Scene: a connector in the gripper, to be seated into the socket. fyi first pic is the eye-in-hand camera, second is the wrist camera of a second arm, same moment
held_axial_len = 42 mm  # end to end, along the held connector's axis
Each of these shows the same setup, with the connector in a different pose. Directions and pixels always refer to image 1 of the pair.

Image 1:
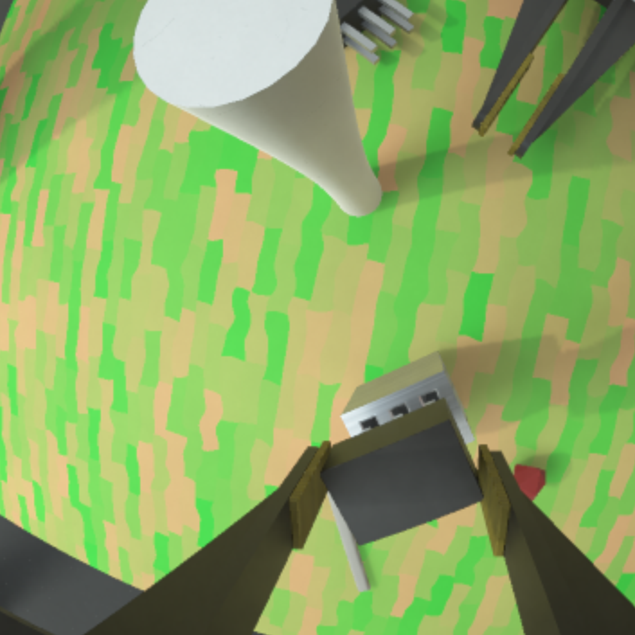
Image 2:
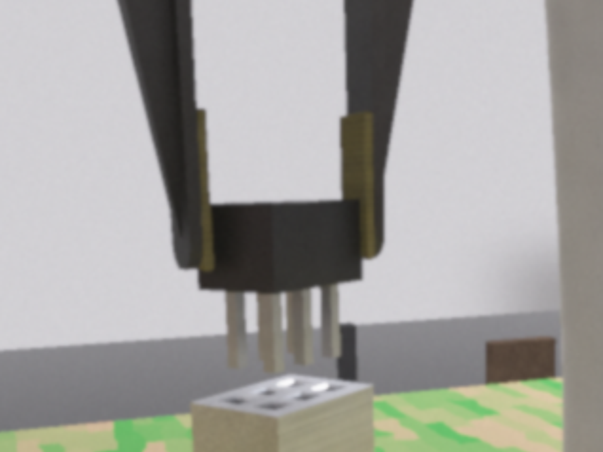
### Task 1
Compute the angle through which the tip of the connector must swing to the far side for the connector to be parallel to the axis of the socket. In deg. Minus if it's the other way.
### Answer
0

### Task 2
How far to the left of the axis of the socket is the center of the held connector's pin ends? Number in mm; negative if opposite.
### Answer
0.3

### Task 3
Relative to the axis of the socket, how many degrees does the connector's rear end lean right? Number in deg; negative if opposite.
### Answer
0

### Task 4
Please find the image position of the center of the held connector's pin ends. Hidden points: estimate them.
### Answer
[406, 435]

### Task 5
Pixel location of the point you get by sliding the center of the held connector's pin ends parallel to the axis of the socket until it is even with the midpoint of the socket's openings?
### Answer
[407, 427]

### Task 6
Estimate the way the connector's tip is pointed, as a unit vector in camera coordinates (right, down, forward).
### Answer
[0.12, -0.10, 0.99]

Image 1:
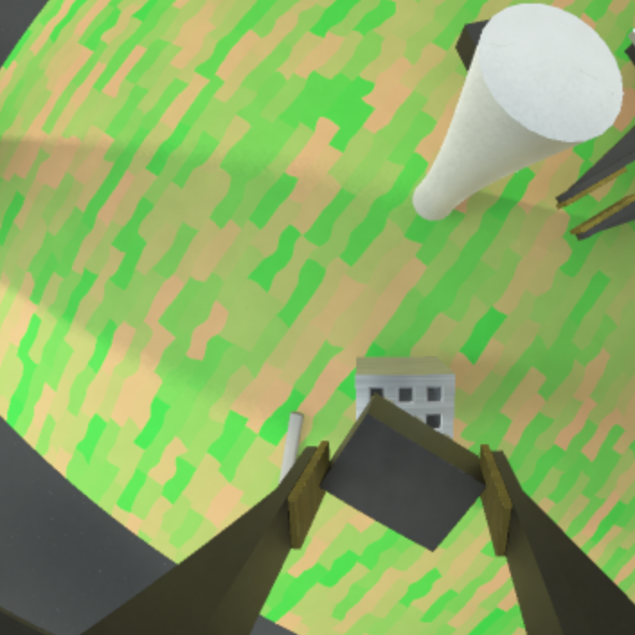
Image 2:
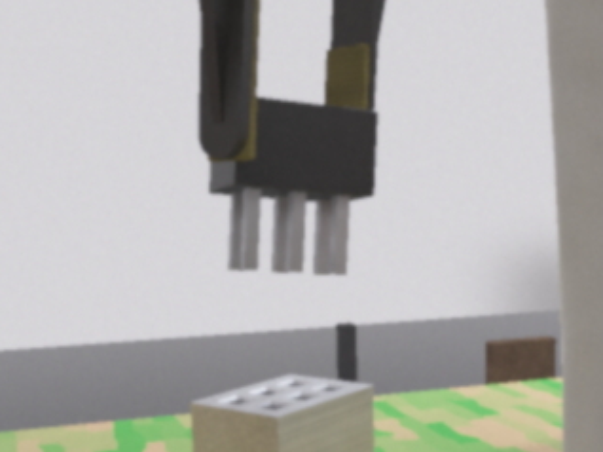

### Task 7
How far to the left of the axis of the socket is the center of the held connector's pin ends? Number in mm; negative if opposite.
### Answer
2.8

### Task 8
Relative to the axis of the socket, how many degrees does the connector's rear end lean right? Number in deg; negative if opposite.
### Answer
-7

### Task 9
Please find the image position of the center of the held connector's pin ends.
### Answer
[406, 435]

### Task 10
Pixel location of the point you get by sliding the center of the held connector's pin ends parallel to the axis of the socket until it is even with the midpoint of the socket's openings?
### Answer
[398, 410]

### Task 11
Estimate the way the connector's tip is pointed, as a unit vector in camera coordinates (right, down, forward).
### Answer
[0.12, -0.10, 0.99]

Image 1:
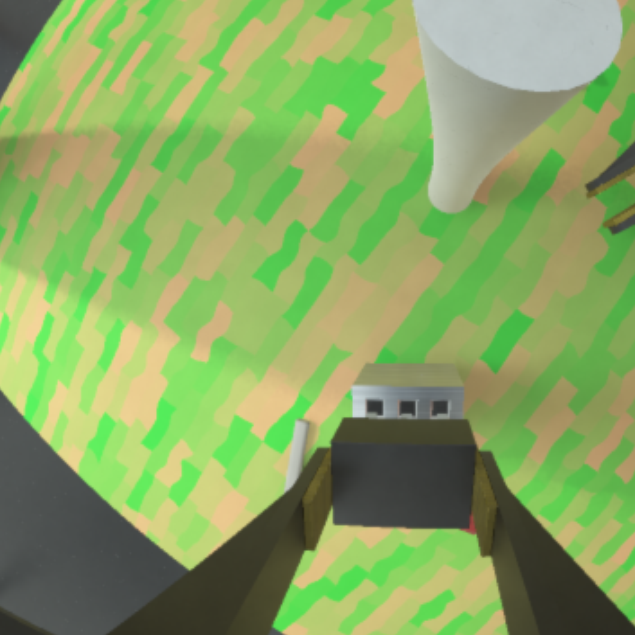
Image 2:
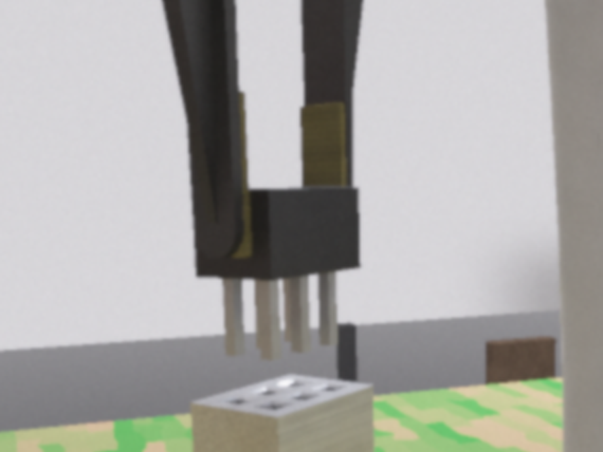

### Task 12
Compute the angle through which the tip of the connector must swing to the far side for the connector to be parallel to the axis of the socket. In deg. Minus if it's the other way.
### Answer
0

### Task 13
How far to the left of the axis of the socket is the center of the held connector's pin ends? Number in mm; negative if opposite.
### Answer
0.0

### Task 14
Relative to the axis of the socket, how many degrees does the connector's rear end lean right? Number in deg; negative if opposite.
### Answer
0

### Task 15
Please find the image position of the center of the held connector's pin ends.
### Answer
[406, 435]

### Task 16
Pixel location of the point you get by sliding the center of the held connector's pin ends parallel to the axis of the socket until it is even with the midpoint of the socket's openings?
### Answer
[407, 424]

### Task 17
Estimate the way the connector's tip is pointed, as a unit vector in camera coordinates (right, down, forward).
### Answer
[0.12, -0.10, 0.99]
